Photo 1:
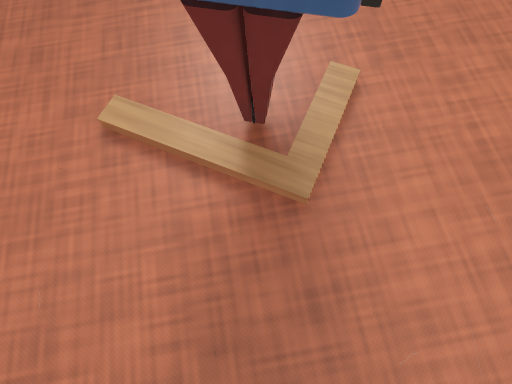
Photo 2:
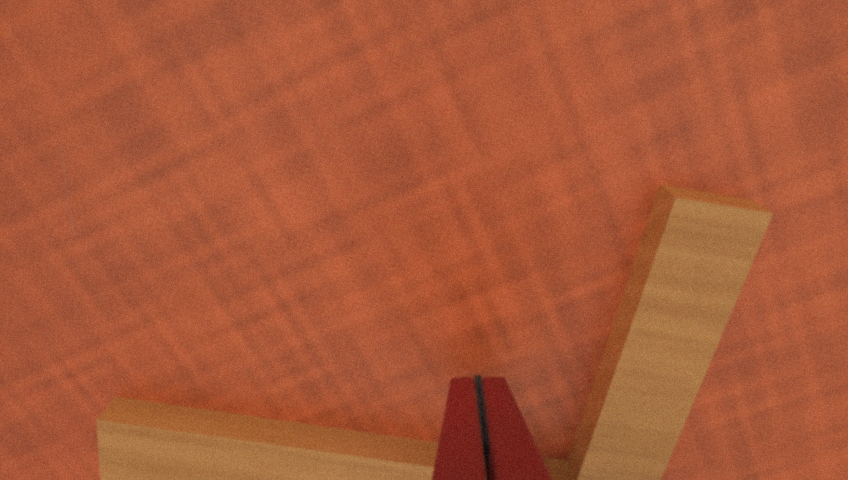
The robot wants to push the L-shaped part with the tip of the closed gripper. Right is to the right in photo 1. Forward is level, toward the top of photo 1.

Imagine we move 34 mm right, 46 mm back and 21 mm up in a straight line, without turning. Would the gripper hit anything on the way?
No
